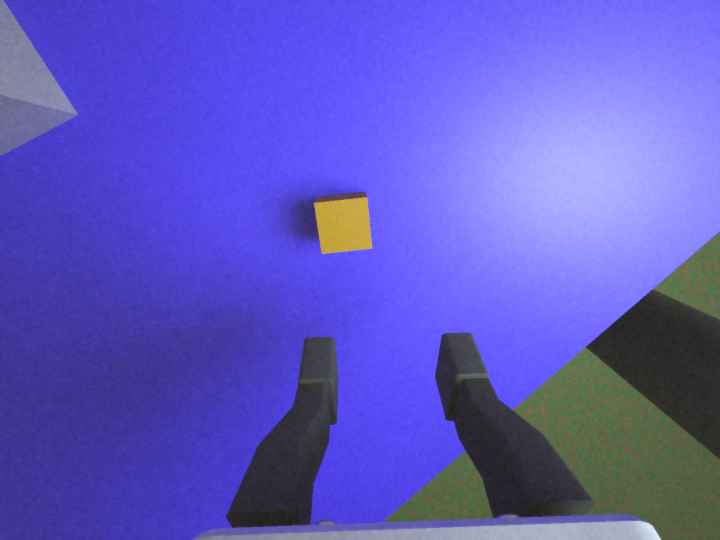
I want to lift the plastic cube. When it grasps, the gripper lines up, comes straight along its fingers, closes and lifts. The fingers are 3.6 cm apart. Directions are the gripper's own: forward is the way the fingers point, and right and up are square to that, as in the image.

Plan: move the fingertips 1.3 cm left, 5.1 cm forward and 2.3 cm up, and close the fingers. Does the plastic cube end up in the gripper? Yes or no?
Yes
